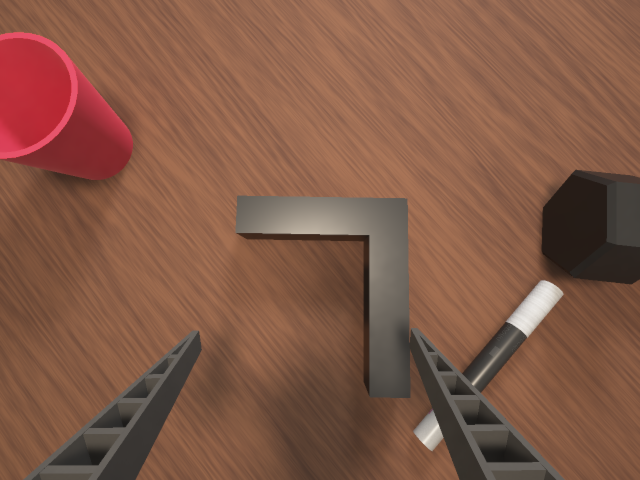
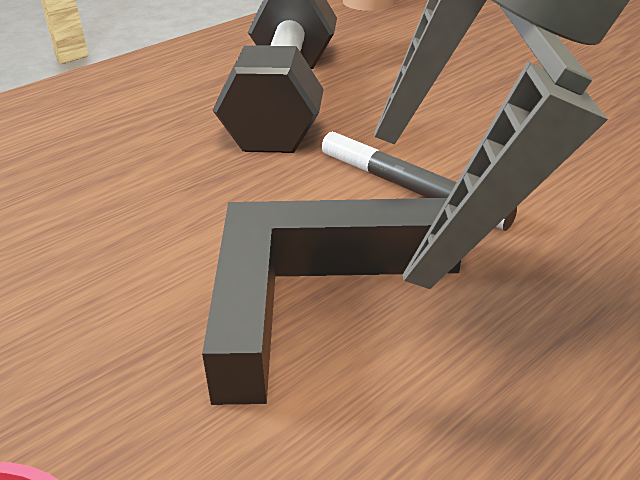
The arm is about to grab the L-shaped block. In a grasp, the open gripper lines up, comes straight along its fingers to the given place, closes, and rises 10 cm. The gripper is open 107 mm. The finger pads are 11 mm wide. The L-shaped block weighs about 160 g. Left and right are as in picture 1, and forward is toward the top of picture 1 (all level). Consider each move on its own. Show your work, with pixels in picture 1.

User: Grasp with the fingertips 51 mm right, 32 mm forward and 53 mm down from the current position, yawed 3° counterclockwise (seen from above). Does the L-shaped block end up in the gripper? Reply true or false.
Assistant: Open fingertips: (306, 282) and (463, 271)
Their height above the table: 23 mm
Way in: clear.
The fingers overlap it by 14 mm from their tips.
Width at the pads: 26 mm
Once gripped, the pads press on it about 5° from head-on.
Weight: about 160 g
Center of mass: (350, 262)
The pads can hold that.
Answer: true

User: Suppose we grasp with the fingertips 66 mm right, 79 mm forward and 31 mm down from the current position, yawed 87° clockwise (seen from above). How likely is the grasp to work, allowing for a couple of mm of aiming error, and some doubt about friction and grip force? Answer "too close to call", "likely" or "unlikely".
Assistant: Open fingertips: (404, 121) and (421, 287)
Their height above the table: 44 mm
Way in: clear.
Between the pads: nothing. They close 10 mm short of it.
Answer: unlikely

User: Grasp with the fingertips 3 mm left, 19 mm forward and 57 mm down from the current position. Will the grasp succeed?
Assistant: Open fingertips: (228, 298) and (383, 296)
Their height above the table: 18 mm
Way in: a finger hits the L-shaped block at (388, 318).
Answer: No
